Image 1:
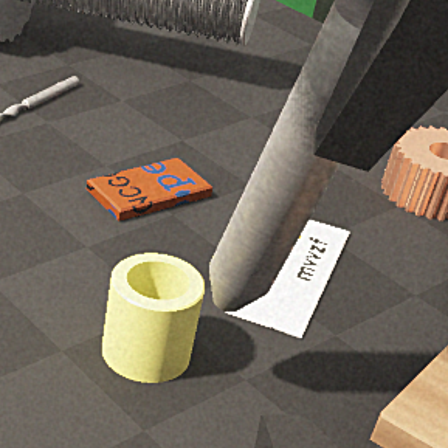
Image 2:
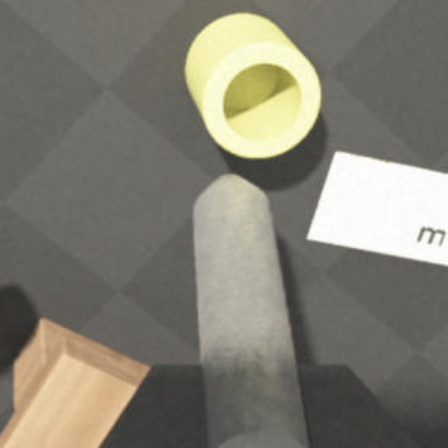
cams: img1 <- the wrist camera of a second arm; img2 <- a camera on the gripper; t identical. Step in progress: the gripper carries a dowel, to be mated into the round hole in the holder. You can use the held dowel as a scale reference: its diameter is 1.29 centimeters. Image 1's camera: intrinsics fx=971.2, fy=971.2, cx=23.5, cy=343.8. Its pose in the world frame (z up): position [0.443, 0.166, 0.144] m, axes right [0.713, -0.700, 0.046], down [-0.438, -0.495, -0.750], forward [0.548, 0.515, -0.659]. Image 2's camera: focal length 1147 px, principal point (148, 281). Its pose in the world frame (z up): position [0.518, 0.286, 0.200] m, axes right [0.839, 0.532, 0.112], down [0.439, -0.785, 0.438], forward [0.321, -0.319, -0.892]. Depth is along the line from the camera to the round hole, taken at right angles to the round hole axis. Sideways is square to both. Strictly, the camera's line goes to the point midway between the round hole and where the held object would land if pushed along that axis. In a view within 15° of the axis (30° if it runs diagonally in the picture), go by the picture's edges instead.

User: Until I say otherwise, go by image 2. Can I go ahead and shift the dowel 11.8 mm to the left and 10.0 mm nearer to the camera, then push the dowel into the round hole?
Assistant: Not yet. That move goes the wrong way. Tilt the dowel's rear end 10° to the right and 5° nearer to the camera, pivoting on its tip. Move the dowel 11.8 mm to the right and 10.0 mm nearer to the camera. Then guide it straight in.
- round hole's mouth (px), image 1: (158, 280)
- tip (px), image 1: (227, 301)
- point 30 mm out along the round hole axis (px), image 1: (179, 155)
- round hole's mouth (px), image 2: (262, 102)
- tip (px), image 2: (229, 189)
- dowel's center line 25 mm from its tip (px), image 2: (238, 275)
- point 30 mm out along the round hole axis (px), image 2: (304, 165)
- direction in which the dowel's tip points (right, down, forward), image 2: [0.00, -0.59, 0.81]
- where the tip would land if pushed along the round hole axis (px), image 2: (227, 186)
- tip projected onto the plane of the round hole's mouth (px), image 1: (225, 307)
